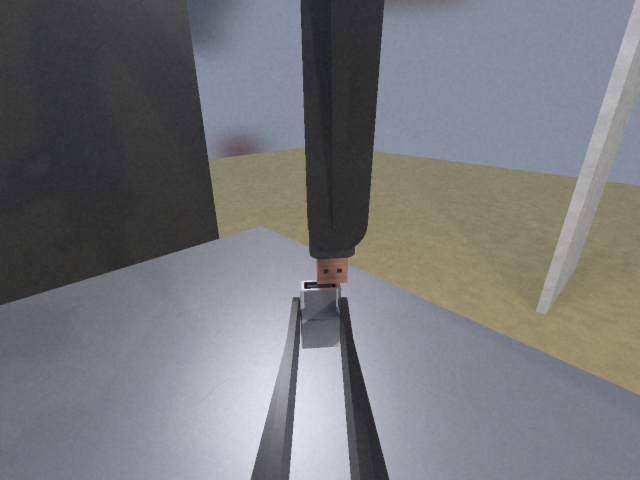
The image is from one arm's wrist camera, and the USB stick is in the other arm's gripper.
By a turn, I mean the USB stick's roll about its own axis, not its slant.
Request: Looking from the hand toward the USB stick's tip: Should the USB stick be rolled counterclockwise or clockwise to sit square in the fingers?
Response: clockwise
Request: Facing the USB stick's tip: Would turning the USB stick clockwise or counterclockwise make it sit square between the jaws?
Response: counterclockwise
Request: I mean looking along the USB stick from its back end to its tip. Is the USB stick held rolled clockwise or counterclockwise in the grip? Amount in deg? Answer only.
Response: counterclockwise, 8°
